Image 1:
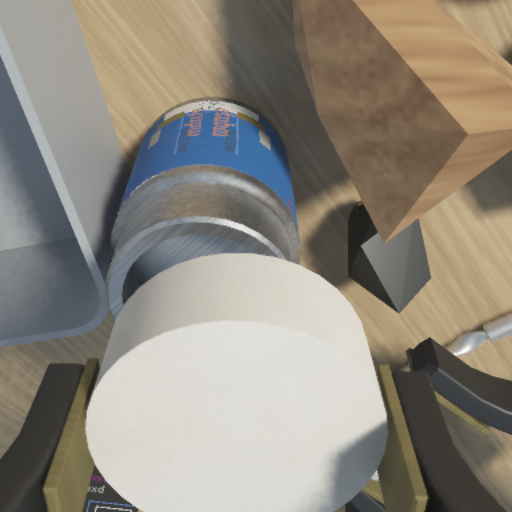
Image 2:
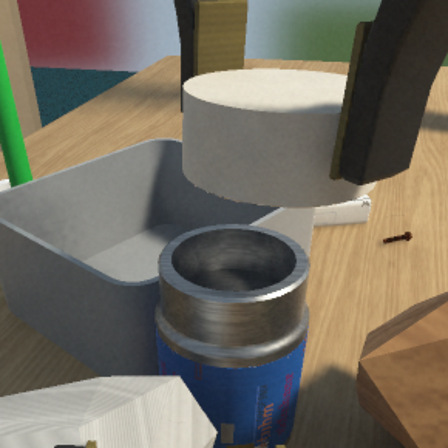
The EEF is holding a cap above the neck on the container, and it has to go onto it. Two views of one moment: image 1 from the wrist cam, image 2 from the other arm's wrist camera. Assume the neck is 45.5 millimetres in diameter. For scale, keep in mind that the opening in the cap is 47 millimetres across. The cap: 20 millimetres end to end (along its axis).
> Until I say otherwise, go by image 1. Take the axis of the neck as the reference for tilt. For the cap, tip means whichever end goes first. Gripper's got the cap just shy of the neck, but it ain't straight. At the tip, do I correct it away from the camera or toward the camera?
Toward
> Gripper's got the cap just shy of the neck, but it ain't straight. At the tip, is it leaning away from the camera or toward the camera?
Away
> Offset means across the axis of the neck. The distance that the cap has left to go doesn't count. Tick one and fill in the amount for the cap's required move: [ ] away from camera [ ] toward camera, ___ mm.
Away from camera, 7 mm
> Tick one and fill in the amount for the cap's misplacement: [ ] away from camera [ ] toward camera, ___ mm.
Toward camera, 7 mm
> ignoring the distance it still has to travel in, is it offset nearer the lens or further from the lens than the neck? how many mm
nearer the lens, 7 mm
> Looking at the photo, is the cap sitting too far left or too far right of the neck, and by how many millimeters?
Too far right, 8 mm
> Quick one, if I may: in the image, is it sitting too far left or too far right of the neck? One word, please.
right
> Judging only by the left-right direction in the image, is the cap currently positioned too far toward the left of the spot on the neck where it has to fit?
No
